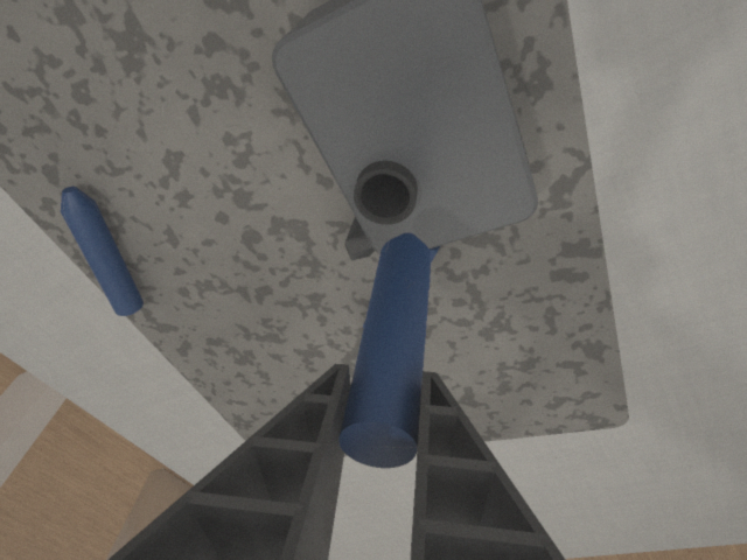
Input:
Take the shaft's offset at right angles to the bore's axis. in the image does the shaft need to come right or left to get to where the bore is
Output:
left
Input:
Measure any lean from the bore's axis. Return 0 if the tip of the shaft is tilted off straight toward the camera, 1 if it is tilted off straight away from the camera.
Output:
1
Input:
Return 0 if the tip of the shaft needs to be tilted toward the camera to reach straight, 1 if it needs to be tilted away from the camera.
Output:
0
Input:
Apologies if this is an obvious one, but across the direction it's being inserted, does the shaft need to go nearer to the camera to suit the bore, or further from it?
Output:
nearer
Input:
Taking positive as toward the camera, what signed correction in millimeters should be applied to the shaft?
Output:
+5.6 mm
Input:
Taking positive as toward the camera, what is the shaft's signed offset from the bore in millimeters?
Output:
-5.6 mm
